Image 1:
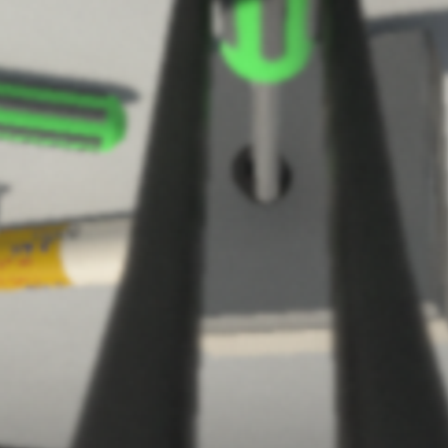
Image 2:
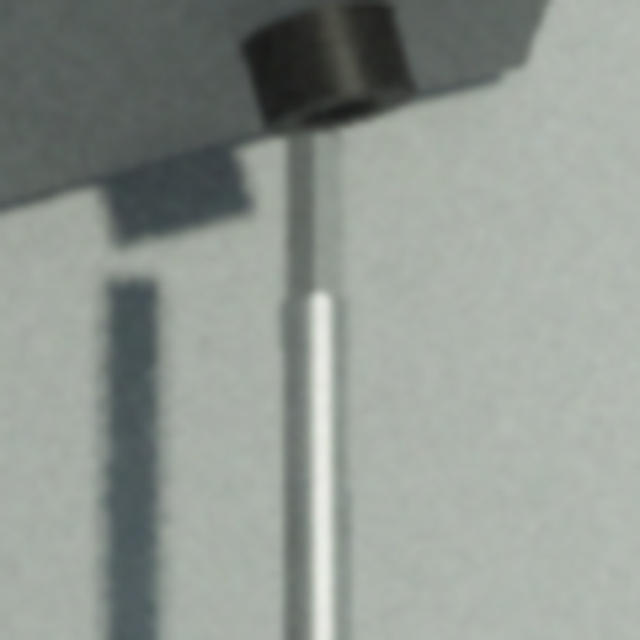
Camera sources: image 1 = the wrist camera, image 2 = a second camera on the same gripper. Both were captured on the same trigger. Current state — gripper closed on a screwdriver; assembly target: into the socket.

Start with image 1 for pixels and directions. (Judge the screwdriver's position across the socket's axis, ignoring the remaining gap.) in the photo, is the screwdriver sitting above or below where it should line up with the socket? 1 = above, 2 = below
2
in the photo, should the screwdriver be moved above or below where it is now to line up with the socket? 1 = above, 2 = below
1
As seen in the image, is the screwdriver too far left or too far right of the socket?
Too far right
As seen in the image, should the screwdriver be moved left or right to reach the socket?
Left
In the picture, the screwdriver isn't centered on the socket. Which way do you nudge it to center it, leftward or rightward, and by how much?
Leftward, 2.3 mm
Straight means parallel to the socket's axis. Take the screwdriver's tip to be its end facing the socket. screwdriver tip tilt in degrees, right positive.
-15
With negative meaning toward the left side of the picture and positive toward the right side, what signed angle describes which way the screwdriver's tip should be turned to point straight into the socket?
+15°
